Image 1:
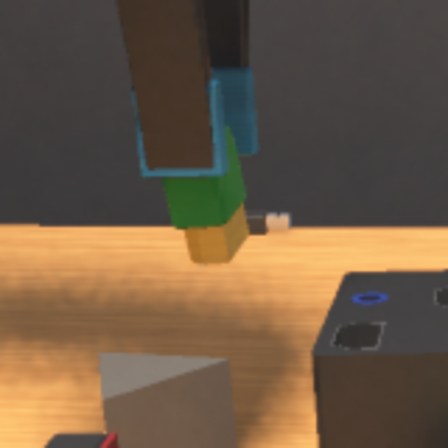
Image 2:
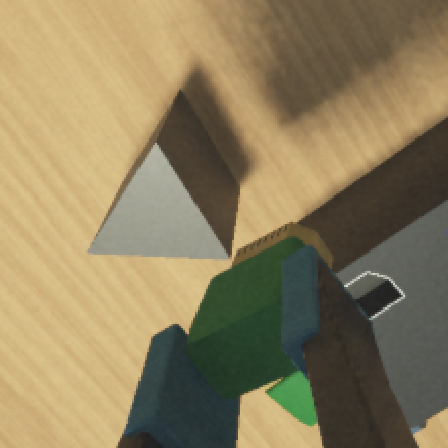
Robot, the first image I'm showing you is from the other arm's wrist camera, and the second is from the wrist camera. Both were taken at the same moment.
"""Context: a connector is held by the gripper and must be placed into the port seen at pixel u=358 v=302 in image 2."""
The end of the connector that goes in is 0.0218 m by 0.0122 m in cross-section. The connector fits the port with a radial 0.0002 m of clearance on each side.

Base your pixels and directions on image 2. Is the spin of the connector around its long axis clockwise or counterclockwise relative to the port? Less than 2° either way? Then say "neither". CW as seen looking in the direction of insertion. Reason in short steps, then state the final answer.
Across its tip, its midline runs from (264,235) to (294,275)
Matched to the port, that would run from (262,236) to (295,274)
So it's rolled about 4° clockwise
Final answer: clockwise
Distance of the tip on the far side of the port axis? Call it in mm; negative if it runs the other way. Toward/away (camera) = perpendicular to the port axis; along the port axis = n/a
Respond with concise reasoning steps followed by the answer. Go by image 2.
Image 2: tip at (279,255), port at (358,302)
Image 1: tip at (219,251), port at (357,335)
Let g be the gap along the axis, d the offset away from image 2's camera, and s the offset to the right in image 2
s ≈ -19.0 mm
In image 2 it looks -12.6 mm out along the axis: 0.6 g + 0.8 d + 0.06 s = -12.6
In image 1 it looks 26.2 mm out along the axis: 0.95 g - 0.2 d + 0.24 s = 26.2
Solving: g = 25.4 mm, d = -33.3 mm
Final answer: -33.3
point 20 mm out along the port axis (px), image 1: (353,267)
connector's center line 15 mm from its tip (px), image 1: (208,201)
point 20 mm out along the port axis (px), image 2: (366,350)
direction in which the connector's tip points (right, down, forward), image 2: [0.15, -0.36, 0.92]
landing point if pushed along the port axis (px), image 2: (280,203)
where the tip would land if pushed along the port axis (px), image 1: (227,335)
